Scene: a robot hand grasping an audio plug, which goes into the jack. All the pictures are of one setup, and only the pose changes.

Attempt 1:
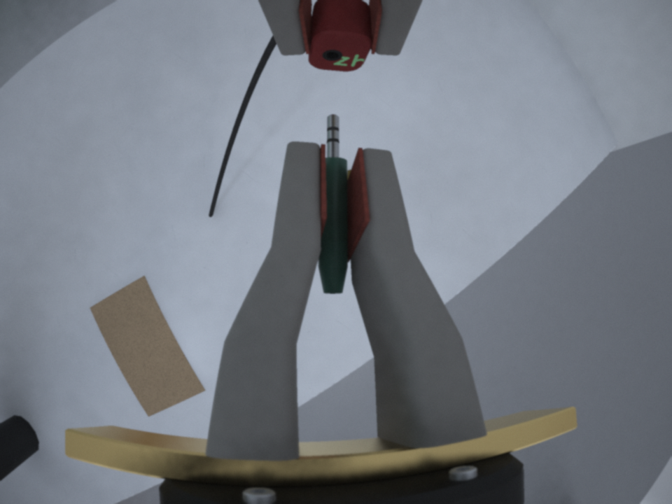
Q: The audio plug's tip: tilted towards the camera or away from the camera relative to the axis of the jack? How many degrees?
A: 0°
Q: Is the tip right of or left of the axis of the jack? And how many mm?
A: right, 0.3 mm

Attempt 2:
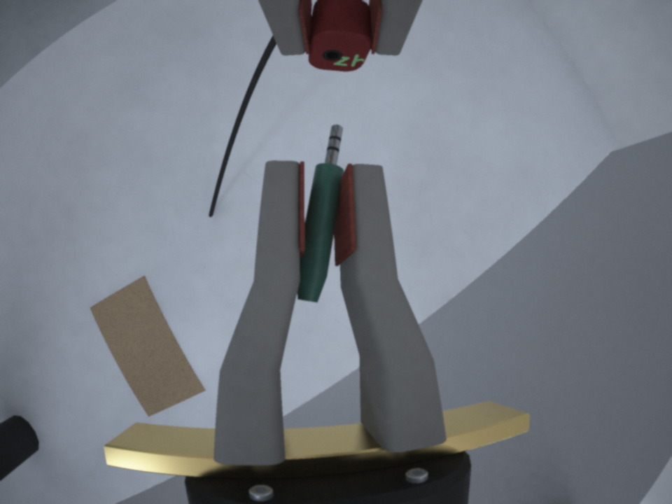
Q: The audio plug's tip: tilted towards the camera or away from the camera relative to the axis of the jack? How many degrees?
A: away, 8°
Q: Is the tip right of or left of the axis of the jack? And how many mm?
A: right, 1.6 mm

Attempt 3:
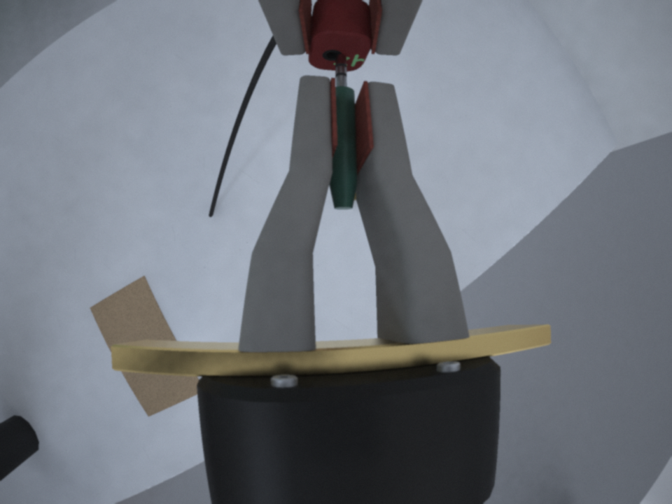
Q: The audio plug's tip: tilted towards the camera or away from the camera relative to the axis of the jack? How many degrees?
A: towards, 1°
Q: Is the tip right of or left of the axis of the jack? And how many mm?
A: right, 2.6 mm

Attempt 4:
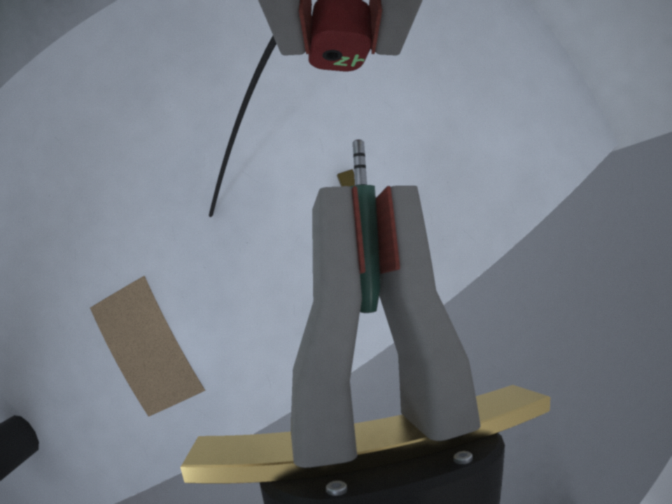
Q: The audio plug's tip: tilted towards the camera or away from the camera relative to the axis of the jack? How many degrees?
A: towards, 4°
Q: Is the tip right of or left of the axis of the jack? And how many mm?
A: right, 7.6 mm

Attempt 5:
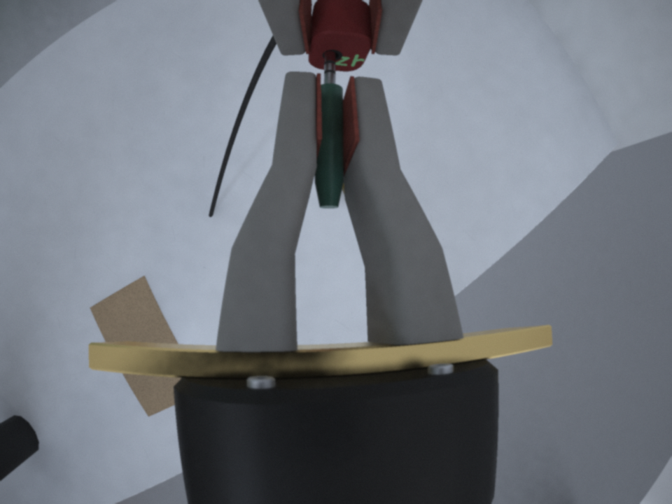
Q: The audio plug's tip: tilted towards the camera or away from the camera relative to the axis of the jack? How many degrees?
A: 0°
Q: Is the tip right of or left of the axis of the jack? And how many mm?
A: left, 0.8 mm
